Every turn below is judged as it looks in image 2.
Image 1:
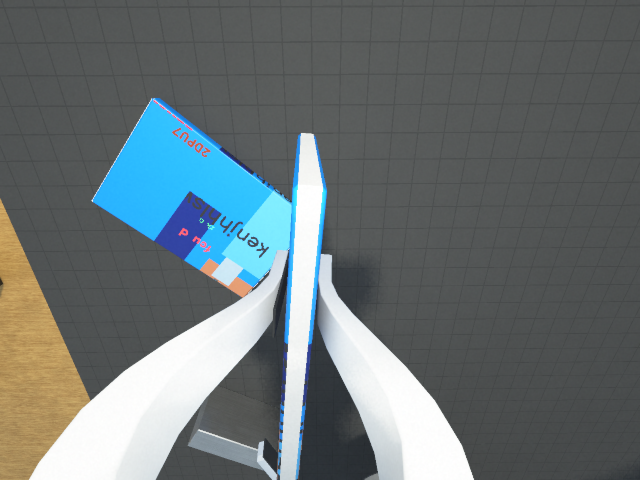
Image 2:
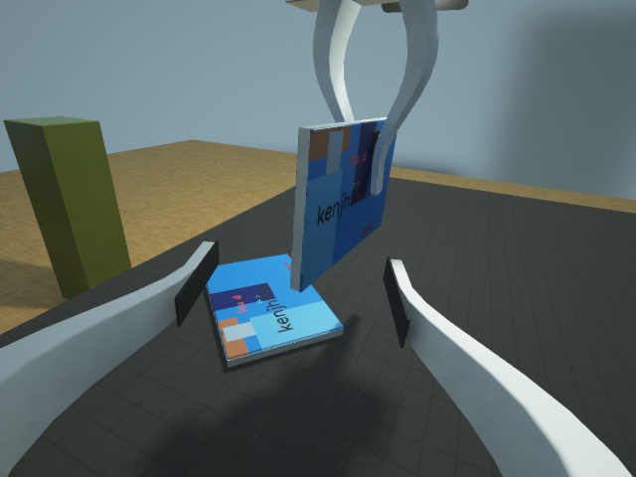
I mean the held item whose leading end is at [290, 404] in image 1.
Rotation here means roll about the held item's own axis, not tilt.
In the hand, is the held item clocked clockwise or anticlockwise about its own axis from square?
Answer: clockwise
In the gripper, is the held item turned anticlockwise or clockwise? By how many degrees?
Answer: clockwise, 5 deg
